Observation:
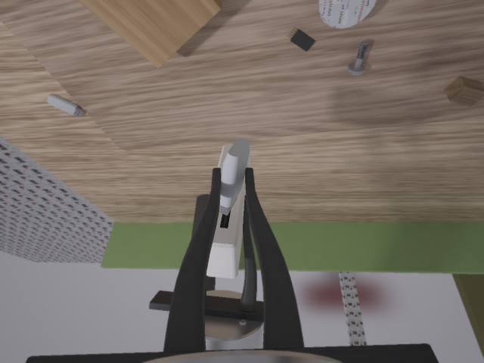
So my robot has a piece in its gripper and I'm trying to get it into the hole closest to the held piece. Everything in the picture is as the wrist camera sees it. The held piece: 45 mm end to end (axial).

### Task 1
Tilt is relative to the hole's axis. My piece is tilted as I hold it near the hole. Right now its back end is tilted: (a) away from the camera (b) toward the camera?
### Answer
b
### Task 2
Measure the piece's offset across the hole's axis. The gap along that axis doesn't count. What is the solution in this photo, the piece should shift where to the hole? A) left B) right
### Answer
A
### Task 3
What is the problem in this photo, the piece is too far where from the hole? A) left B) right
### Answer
B
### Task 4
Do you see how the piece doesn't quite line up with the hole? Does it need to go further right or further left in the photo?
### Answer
It needs to go further left.
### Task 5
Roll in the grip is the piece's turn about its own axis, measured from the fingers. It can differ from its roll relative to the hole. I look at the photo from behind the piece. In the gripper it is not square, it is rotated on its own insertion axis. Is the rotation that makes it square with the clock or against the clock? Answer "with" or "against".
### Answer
against
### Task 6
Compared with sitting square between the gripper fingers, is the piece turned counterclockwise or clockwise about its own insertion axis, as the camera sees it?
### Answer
Clockwise
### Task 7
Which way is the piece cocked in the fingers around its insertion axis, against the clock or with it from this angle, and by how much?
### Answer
With the clock, 24°
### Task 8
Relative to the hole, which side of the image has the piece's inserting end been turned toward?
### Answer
Left
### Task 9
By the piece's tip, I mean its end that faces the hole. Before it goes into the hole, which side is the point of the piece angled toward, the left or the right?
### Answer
It's angled toward the left.
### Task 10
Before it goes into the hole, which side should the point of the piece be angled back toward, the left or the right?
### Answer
It should be angled back toward the right.
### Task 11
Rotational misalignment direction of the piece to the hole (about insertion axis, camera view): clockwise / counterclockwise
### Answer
clockwise
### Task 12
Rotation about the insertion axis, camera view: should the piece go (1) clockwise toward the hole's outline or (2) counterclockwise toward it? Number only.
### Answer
2
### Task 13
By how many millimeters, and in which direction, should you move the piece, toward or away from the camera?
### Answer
1.3 mm toward the camera
